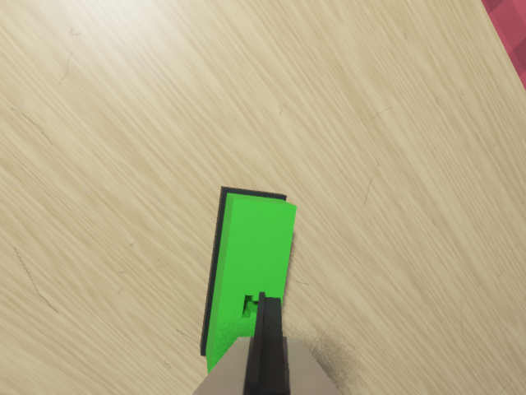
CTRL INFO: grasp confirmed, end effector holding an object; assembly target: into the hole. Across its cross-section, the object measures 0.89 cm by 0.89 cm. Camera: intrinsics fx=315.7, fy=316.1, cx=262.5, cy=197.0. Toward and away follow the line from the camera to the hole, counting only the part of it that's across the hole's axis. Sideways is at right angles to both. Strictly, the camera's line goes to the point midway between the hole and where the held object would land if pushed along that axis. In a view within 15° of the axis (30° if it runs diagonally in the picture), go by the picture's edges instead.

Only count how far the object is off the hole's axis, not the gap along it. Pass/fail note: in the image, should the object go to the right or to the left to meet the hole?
To the left
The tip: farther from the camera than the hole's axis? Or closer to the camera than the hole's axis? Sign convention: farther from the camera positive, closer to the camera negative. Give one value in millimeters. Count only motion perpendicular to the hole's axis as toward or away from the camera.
-1.0
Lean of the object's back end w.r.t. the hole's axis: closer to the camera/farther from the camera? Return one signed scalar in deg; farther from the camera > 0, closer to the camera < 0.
-9
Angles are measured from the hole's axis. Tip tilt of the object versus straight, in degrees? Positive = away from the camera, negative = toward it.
+9°
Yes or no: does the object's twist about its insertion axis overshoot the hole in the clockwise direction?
No
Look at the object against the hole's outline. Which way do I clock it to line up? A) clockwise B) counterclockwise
A
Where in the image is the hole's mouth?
(254,306)
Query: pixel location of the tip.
(270,301)
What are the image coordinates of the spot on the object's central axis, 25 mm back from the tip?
(269,332)
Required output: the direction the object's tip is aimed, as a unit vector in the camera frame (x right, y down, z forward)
[0.04, -0.09, 1.00]
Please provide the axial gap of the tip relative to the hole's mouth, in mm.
4.4
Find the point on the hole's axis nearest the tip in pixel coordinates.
(257,311)
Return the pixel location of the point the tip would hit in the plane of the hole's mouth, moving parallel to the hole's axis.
(267,297)
